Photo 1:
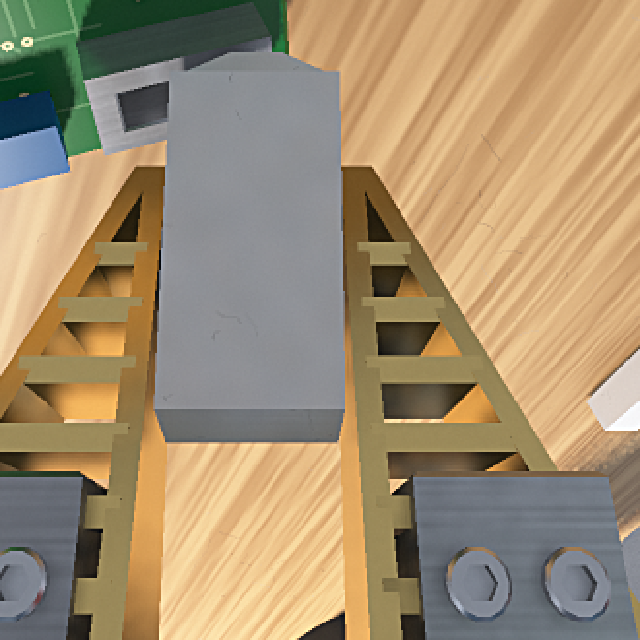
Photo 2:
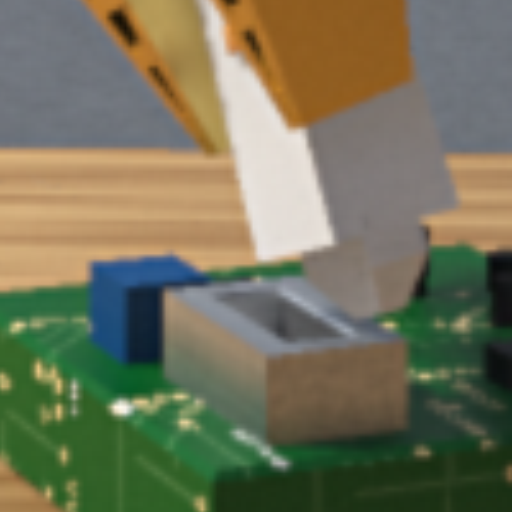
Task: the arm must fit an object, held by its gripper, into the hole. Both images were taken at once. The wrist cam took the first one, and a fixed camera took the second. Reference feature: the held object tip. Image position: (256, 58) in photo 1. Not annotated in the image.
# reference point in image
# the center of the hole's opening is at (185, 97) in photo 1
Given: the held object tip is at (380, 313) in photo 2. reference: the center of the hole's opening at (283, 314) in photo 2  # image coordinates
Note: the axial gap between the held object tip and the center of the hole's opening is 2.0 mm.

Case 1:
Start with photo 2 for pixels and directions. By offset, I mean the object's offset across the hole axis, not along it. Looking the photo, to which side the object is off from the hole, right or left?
Right

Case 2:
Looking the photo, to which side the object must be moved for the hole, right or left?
Left

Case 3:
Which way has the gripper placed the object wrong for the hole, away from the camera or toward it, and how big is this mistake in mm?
Toward the camera, 7 mm.

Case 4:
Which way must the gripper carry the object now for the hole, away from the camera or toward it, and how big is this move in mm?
Away from the camera, 7 mm.

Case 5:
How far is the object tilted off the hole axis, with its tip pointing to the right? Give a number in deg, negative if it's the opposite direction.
16

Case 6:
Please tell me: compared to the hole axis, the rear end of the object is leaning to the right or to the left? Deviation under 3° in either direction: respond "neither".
left

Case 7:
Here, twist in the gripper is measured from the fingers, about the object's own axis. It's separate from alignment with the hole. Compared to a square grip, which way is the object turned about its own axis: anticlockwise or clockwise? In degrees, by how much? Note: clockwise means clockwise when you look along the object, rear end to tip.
0°

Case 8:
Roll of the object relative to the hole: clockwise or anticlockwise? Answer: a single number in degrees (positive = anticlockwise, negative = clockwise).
-2

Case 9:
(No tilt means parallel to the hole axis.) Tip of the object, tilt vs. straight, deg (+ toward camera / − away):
13°

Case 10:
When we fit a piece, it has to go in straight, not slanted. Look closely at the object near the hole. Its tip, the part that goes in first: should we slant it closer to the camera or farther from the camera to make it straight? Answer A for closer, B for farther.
B

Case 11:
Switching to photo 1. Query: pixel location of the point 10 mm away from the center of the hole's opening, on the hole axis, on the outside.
(203, 145)

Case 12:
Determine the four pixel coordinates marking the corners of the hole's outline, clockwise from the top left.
(118, 95), (246, 63), (249, 98), (126, 130)

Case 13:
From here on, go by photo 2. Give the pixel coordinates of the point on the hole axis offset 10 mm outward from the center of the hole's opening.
(285, 211)

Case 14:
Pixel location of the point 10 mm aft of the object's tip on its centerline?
(351, 209)

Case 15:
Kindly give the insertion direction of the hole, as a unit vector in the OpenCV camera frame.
[-0.02, 0.99, 0.10]

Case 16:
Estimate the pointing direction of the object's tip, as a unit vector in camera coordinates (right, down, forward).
[0.27, 0.96, -0.10]

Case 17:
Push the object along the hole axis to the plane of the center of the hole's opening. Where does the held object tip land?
(379, 334)

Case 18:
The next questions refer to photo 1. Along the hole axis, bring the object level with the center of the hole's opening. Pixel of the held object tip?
(252, 50)

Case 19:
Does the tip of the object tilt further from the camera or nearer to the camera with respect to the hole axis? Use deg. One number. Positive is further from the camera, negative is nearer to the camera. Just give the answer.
-6

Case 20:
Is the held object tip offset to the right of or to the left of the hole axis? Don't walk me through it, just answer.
right

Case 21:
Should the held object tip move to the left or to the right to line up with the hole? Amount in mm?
left, 11 mm
